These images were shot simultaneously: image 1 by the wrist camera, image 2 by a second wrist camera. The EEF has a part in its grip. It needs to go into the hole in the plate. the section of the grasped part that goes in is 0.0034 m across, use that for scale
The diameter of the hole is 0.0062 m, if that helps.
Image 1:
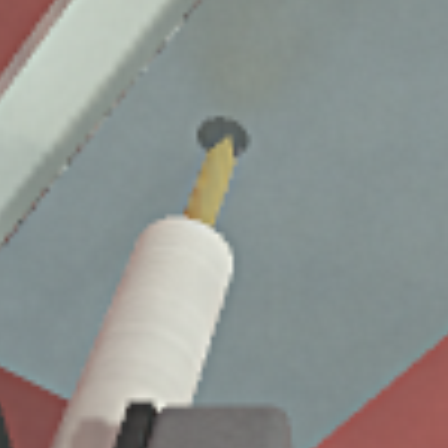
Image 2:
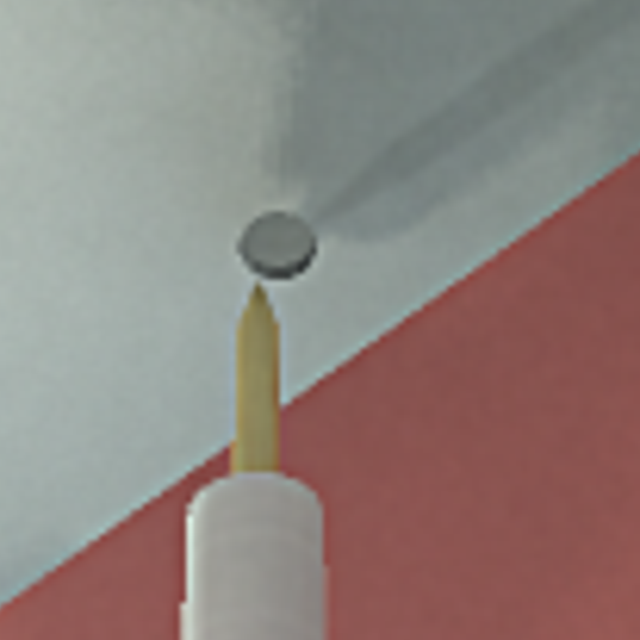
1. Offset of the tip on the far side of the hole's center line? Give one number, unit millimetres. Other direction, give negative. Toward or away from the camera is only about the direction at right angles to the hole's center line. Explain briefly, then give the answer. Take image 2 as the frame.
Image 2: tip at (258, 284), hole at (278, 246)
Image 1: tip at (228, 138), hole at (222, 138)
Let g be the gap along the axis, d the offset away from image 2's camera, and s the offset to the right in image 2
s ≈ -1.5 mm
In image 2 it looks 2.8 mm out along the axis: 0.55 g + 0.83 d + 0.01 s = 2.8
In image 1 it looks -0.1 mm out along the axis: 0.61 g - 0.72 d + 0.34 s = -0.1
Solving: g = 2.6 mm, d = 1.7 mm
So: 1.7
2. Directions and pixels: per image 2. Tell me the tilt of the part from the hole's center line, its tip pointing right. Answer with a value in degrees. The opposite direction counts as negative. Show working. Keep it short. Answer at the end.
Tip at (258, 284)
30 mm back along its center line: (255, 573)
If it were straight, that would be at (249, 537)
The difference has a component of 6.2 px right
At about 13.9 px/mm, that's 6.2 / 13.9 = 0.4 mm
Its back end leans asin(0.4 / 30) = 1° that way, so its tip points left
So: -1
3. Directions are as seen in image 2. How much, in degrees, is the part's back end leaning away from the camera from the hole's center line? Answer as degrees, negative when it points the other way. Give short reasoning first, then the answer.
If it were straight, the part would be seen about 34° from end-on
It's seen about 41° from end-on
Its back end leans 41 - 34 = 7° away from the camera, so its tip points towards the camera
So: 7
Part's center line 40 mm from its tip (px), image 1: (151, 348)
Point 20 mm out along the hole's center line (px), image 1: (197, 246)
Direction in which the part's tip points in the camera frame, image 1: [0.03, -0.62, 0.78]
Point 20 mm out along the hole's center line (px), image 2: (274, 405)
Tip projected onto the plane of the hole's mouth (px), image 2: (259, 265)
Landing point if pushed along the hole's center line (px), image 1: (231, 125)
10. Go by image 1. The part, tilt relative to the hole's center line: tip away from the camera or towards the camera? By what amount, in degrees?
Away, 6°
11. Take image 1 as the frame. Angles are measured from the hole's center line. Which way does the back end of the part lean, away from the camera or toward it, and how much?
Toward the camera, 6 degrees.
